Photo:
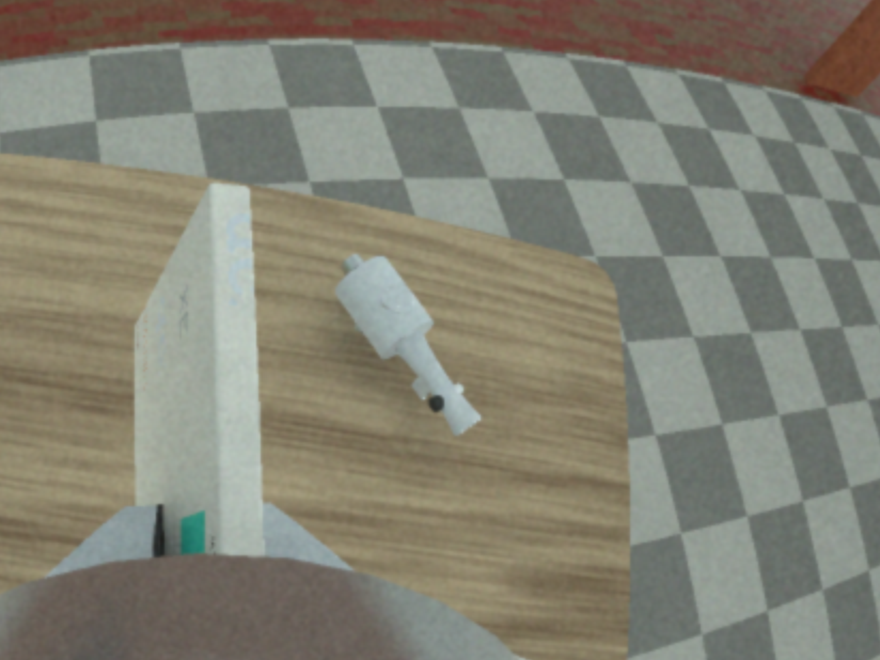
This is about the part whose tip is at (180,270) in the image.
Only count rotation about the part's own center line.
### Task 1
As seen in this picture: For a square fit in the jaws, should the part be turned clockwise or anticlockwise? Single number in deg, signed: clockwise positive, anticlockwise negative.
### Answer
-14
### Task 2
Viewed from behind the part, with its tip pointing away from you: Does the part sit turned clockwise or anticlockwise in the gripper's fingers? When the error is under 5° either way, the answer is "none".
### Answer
clockwise
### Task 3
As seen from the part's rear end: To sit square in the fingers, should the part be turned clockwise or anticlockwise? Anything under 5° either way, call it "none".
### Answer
anticlockwise
